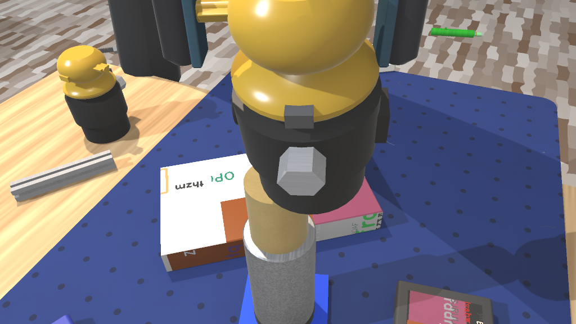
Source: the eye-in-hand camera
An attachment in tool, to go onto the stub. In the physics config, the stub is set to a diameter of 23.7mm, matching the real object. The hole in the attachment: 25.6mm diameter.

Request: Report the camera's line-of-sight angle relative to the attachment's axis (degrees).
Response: 37
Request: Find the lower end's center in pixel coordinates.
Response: [311, 169]
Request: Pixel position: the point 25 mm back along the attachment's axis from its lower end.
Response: [308, 117]
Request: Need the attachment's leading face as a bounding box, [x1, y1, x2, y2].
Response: [260, 131, 364, 214]
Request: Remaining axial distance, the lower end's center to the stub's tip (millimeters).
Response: 10.8 mm
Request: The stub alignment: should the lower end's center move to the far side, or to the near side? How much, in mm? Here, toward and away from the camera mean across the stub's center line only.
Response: 6.7 mm to the far side
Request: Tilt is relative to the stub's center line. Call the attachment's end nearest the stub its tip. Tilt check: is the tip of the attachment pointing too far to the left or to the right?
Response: right
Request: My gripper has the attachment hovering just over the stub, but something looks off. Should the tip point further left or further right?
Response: Further left.
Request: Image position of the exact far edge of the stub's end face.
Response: [276, 158]
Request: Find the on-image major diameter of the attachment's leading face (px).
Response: 104
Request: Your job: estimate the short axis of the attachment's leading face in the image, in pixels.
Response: 83
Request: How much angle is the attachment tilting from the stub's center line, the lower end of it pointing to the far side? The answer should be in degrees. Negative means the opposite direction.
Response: 10
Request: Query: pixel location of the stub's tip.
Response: [275, 179]
